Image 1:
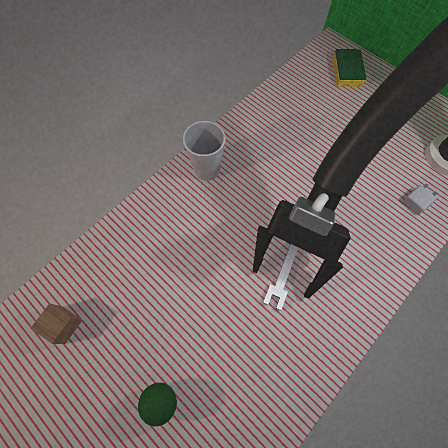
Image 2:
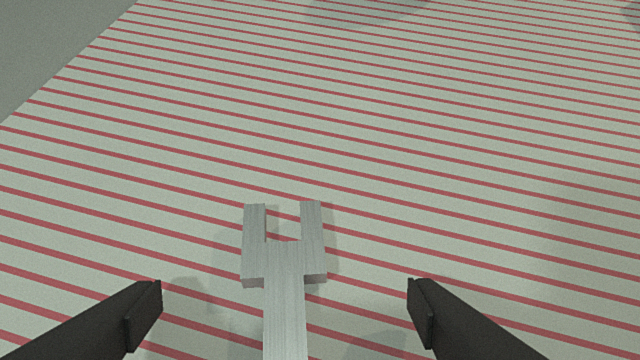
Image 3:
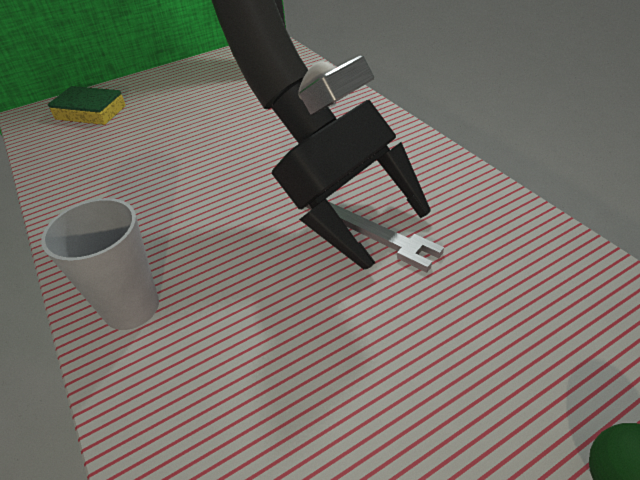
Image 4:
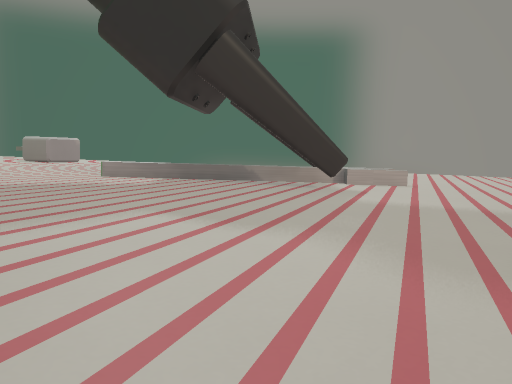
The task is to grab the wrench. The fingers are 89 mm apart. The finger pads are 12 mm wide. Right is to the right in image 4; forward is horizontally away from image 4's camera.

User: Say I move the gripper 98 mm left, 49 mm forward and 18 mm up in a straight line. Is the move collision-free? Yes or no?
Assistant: Yes
